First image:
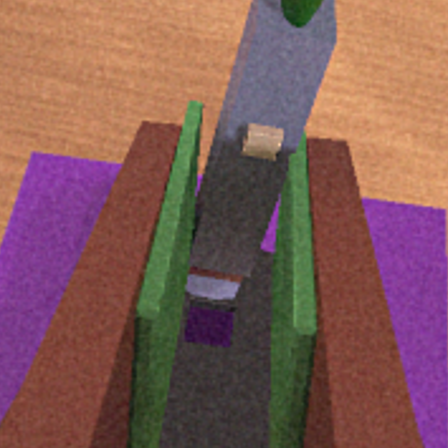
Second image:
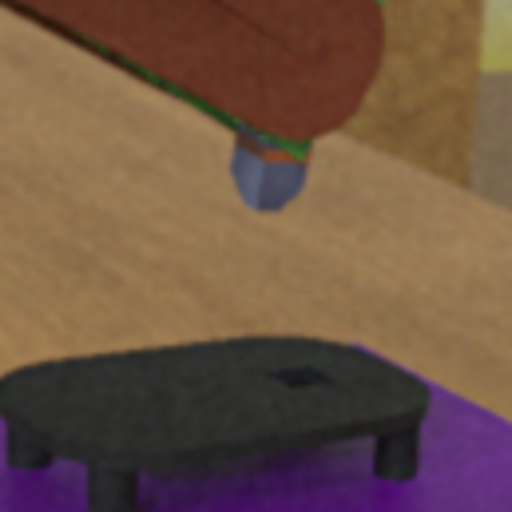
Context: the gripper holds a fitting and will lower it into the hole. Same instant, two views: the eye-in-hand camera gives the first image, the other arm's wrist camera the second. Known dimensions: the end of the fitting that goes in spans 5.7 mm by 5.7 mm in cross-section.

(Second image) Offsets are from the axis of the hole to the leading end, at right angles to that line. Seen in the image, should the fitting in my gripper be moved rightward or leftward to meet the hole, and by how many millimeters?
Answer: Rightward, 5 mm
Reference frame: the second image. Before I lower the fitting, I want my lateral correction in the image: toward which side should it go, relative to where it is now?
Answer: The right.
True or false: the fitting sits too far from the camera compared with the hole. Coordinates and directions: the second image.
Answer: False
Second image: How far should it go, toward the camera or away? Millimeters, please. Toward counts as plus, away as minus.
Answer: -3 mm
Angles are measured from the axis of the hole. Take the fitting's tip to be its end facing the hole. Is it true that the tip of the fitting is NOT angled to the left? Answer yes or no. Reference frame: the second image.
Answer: no
